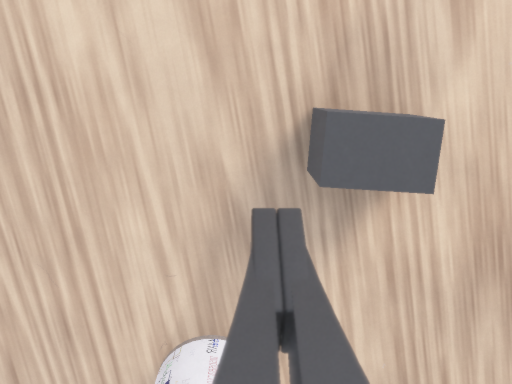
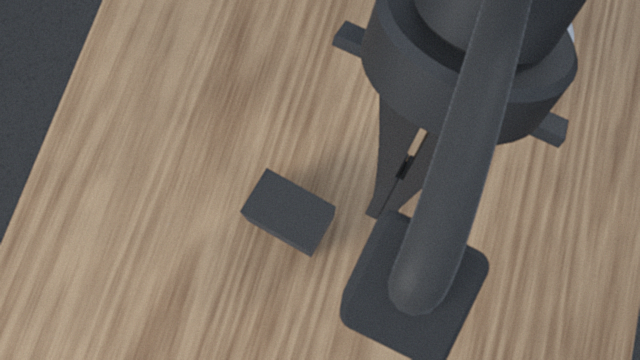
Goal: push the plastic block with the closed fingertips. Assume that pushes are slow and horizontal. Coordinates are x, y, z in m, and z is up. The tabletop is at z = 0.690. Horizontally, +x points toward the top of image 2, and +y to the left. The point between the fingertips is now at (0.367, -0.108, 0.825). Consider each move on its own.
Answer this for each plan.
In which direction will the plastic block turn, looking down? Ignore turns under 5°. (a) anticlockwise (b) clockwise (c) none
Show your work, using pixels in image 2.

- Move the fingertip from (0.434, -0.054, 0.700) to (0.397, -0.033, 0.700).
Center of mass: (289, 214)
Path: (296, 153) to (270, 196)
Looking along the push, its line passes 0.023 m right of the center of mass.
Pushing on the right turns it counterclockwise.
Answer: a

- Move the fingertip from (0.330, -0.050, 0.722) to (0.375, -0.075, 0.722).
Center of mass: (289, 214)
Path: (288, 280) to (323, 220)
Looking along the push, its line passes 0.025 m right of the center of mass.
Pushing on the right turns it counterclockwise.
Answer: a

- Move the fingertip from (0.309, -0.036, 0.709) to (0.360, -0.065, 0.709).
Center of mass: (289, 214)
Path: (270, 309) to (309, 241)
Looking along the push, its line passes 0.023 m right of the center of mass.
Pushing on the right turns it counterclockwise.
Answer: a
